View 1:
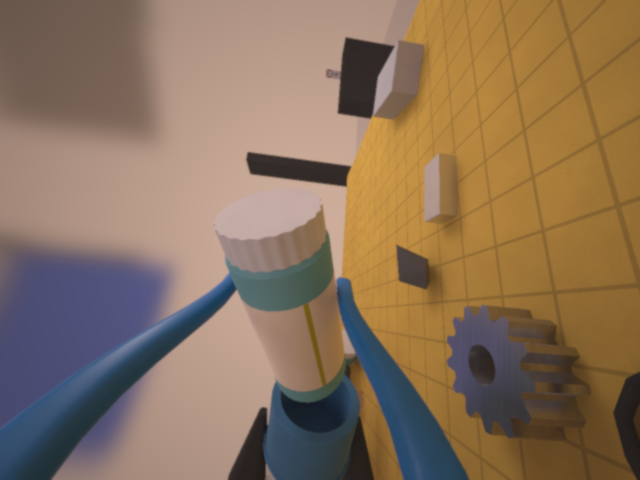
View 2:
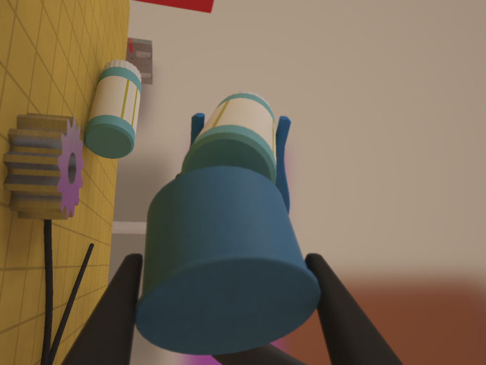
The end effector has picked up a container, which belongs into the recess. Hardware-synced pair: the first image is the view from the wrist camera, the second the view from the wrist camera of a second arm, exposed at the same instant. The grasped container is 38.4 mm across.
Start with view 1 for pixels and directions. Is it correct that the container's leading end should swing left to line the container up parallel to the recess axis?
Yes
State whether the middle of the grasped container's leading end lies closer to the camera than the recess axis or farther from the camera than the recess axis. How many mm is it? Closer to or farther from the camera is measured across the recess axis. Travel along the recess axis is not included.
2 mm farther
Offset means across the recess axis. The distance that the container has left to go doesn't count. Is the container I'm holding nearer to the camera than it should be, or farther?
It's farther than it should be.
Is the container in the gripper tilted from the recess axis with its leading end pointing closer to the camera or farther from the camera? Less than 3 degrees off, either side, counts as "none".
Farther
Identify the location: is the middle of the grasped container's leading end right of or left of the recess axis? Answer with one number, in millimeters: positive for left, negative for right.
+6
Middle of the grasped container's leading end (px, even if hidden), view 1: (310, 365)
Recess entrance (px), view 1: (316, 395)
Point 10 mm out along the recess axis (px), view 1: (318, 382)
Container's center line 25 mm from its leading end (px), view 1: (303, 337)
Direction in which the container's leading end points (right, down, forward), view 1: [0.13, 0.83, 0.55]
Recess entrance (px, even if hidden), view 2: (217, 218)
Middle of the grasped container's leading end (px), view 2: (227, 180)
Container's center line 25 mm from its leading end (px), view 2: (234, 158)
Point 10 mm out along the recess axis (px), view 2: (214, 199)
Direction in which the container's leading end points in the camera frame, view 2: [-0.08, 0.43, -0.90]
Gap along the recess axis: 18 mm
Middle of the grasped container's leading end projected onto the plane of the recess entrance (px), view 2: (233, 212)
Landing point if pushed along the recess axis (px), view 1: (306, 389)
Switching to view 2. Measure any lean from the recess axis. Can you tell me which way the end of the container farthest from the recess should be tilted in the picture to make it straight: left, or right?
Left
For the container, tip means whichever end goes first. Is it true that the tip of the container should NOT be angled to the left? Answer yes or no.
yes
